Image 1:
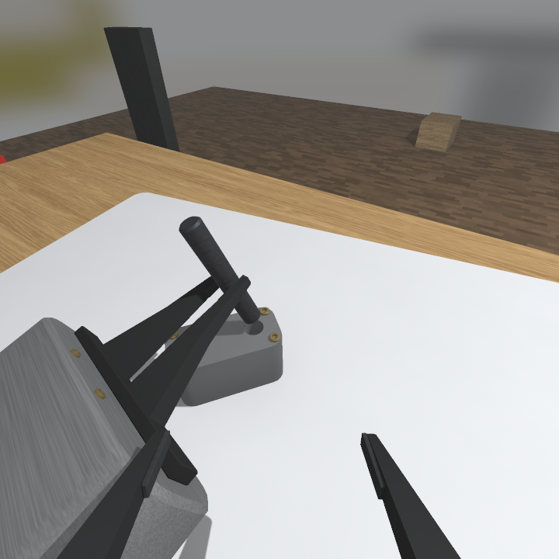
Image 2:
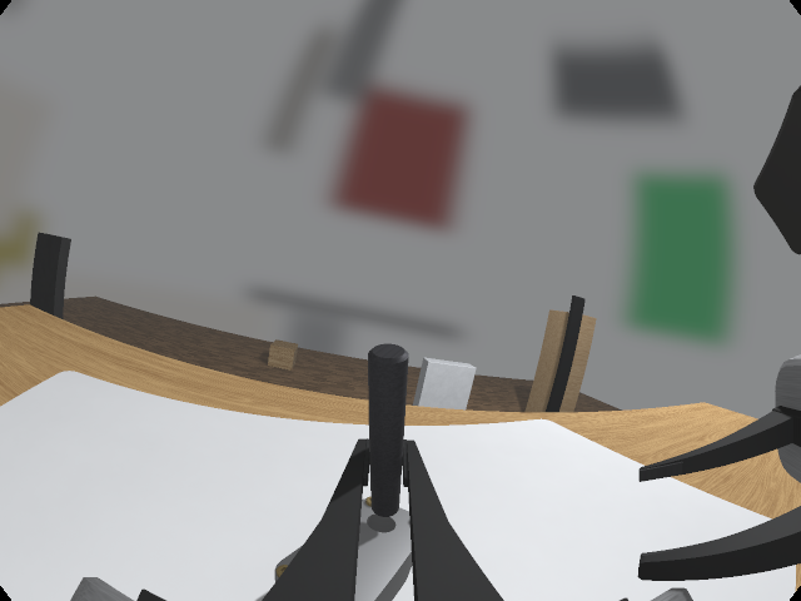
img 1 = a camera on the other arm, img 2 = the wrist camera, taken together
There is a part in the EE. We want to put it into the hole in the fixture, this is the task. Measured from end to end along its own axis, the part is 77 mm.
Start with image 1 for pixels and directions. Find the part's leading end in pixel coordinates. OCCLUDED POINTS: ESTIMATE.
[252, 317]

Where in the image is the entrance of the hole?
[253, 327]

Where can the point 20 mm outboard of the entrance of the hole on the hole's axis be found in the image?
[251, 305]

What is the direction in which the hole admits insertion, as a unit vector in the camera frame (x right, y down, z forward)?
[0.02, 0.76, 0.66]

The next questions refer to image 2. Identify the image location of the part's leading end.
[385, 507]

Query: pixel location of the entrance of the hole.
[381, 522]

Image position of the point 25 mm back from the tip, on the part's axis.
[385, 471]

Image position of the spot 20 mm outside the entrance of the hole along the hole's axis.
[389, 489]

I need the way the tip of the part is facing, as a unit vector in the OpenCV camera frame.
[-0.04, 0.96, 0.29]

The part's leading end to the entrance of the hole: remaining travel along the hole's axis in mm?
10 mm

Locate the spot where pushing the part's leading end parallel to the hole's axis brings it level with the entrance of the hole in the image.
[381, 522]

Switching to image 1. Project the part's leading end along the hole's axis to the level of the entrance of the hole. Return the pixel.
[253, 327]

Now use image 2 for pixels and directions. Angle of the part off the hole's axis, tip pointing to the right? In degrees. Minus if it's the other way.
+7

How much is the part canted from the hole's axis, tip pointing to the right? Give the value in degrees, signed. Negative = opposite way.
+7

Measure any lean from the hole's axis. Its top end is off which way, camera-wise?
Toward the camera.

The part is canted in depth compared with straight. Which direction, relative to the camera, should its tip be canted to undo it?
Toward the camera
